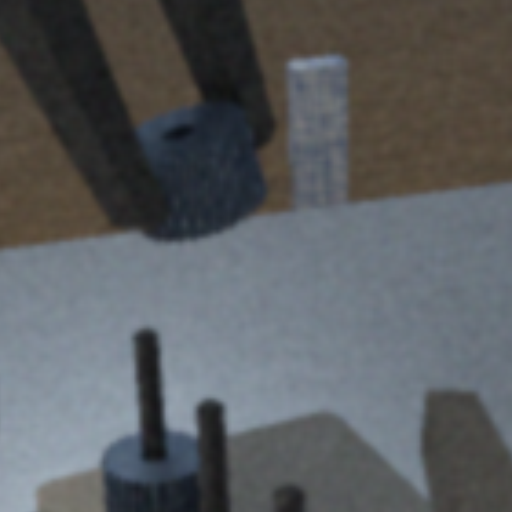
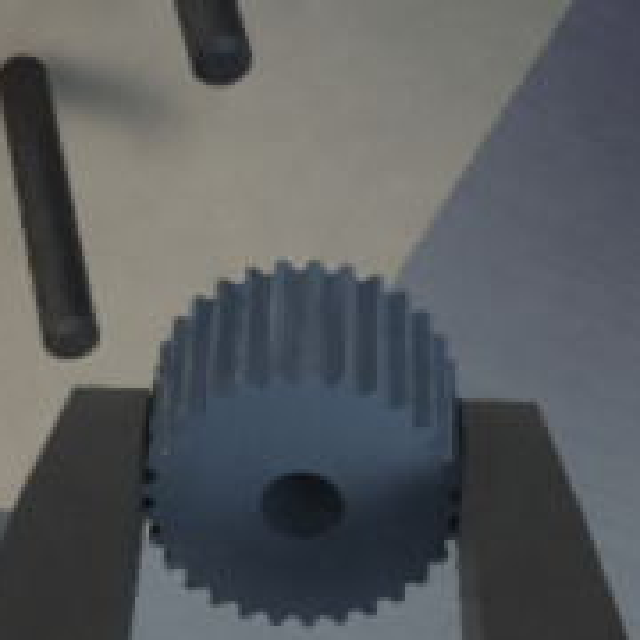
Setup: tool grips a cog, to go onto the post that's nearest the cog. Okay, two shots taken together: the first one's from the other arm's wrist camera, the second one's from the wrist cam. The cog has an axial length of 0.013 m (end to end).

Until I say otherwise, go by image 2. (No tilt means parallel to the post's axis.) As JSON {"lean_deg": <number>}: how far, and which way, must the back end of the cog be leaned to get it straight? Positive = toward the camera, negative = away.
{"lean_deg": -11}
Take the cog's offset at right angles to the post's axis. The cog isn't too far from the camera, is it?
Yes, it is.
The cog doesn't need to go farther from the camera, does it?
No, it doesn't.
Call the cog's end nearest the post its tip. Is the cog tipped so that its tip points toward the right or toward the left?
Its tip points toward the right.
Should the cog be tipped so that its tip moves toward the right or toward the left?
Its tip should move toward the left.
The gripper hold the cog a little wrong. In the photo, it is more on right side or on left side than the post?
Left side
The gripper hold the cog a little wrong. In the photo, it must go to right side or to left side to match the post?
Right side
